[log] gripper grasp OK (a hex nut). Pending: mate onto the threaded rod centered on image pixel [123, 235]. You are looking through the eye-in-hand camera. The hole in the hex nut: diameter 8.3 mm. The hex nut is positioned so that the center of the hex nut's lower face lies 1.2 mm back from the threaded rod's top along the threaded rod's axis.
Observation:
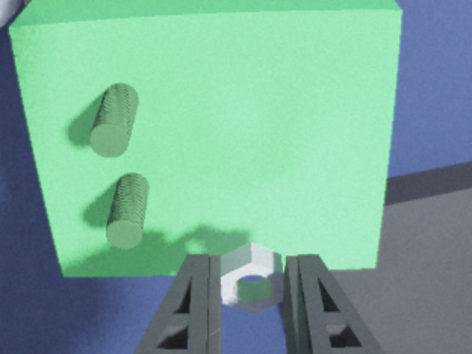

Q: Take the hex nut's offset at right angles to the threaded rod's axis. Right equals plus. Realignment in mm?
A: -28 mm
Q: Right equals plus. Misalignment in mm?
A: 28 mm
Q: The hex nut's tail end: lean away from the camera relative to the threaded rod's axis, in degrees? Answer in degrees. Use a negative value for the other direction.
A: +0.1
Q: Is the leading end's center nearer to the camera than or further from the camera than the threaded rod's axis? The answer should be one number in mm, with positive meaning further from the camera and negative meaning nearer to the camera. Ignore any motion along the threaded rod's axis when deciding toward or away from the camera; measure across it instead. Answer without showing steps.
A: +5
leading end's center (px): (251, 267)
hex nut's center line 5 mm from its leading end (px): (252, 283)
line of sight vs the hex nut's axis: 41.2 deg
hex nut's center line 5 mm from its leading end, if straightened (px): (252, 283)
